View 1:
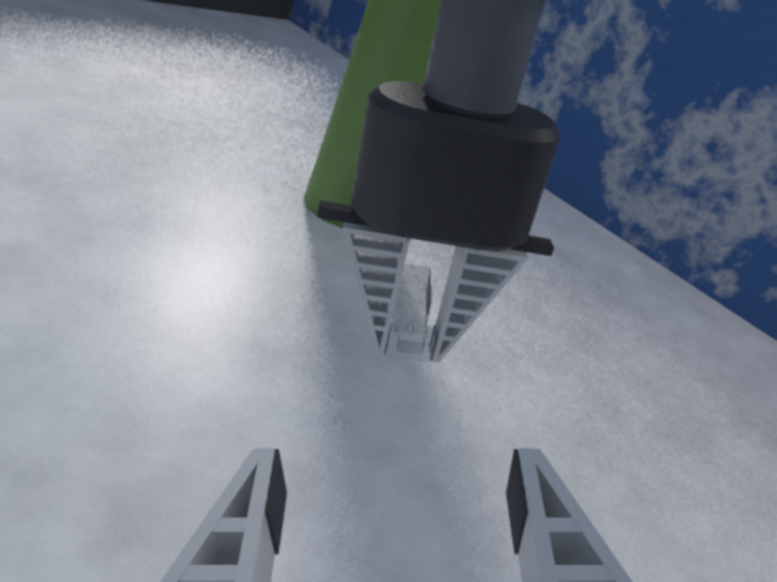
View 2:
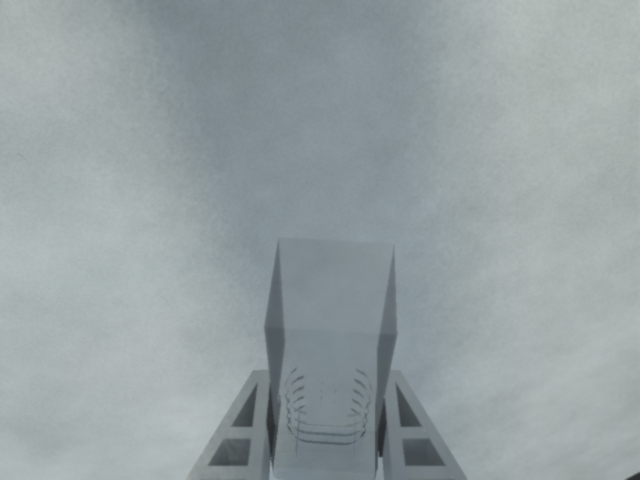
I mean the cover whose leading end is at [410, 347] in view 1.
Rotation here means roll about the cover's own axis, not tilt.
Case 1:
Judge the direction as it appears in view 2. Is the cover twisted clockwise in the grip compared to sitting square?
yes
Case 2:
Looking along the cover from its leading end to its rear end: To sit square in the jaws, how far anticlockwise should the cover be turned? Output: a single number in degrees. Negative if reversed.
-3
